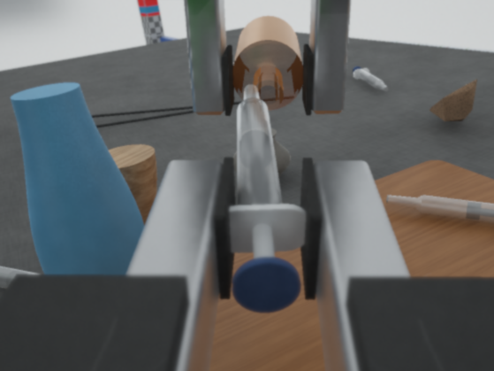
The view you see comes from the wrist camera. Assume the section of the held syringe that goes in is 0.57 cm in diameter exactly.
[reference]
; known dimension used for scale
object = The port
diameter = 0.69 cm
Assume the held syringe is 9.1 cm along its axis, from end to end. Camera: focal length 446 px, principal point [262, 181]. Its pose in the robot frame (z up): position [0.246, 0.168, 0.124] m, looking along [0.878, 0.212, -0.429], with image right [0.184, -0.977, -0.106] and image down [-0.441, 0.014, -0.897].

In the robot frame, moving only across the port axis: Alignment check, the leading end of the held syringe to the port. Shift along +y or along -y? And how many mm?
-y, 5.4 mm
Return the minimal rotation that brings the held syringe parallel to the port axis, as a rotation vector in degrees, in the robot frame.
[0, 0, -4]
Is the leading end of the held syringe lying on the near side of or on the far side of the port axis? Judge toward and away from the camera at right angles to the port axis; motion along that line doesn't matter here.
Near side
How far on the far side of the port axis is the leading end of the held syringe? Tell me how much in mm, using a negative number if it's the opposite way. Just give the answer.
-1.3
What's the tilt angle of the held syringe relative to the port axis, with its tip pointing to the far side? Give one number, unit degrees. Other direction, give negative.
0
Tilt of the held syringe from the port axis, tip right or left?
Left
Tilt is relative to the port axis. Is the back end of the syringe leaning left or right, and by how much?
Right, 4°
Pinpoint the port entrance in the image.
[267, 95]
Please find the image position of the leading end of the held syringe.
[250, 90]
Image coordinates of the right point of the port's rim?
[278, 95]
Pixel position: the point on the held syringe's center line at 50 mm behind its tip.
[256, 164]
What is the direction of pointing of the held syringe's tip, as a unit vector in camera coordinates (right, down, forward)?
[-0.05, -0.53, 0.85]
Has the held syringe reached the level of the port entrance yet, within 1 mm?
Yes
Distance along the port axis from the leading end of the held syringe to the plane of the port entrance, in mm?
0.3 mm
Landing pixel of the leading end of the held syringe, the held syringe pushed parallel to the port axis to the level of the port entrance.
[250, 90]
